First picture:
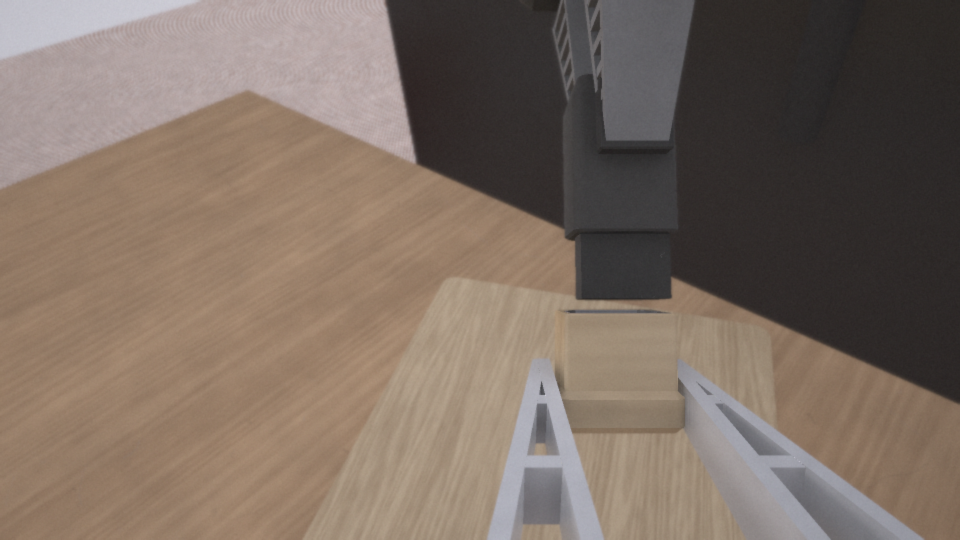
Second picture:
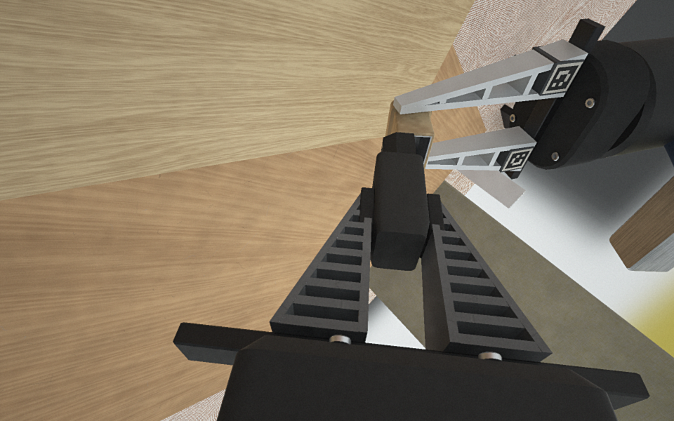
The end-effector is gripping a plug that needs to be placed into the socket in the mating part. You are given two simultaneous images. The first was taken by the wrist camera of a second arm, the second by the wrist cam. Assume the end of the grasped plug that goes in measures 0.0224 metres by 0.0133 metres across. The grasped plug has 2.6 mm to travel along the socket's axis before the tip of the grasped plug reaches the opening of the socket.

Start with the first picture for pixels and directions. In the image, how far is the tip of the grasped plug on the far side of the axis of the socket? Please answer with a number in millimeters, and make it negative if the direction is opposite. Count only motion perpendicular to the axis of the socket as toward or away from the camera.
+9.2

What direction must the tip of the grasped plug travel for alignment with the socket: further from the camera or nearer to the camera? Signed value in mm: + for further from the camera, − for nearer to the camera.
-9.2

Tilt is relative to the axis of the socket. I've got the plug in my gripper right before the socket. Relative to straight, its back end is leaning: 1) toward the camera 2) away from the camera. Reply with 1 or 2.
2

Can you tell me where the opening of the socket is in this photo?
(612, 311)

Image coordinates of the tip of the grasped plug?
(619, 299)

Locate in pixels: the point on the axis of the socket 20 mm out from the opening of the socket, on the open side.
(612, 229)

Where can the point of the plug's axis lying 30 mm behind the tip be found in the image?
(617, 186)

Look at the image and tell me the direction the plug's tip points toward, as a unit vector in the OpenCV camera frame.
[0.00, 1.00, -0.08]

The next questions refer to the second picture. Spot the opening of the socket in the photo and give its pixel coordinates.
(411, 156)

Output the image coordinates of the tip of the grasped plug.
(395, 152)

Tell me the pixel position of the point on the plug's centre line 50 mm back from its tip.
(396, 236)

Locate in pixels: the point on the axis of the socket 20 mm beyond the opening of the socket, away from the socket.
(416, 184)

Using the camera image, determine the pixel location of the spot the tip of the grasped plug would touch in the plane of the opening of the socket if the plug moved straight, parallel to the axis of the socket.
(394, 148)

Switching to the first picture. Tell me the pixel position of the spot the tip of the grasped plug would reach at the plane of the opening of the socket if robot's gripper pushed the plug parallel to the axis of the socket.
(619, 309)
